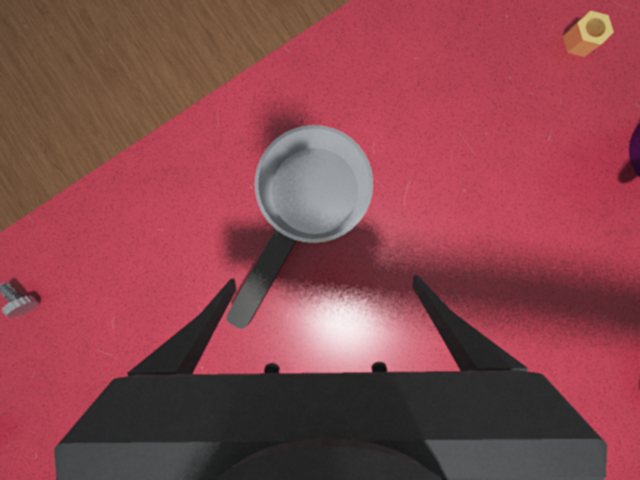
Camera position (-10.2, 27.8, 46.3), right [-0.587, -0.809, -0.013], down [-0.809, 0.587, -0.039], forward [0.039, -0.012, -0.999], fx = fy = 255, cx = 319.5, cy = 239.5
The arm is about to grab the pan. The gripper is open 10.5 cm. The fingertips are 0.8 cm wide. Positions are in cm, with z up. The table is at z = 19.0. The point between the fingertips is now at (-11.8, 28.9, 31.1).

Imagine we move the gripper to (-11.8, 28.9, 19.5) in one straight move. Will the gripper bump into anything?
Yes
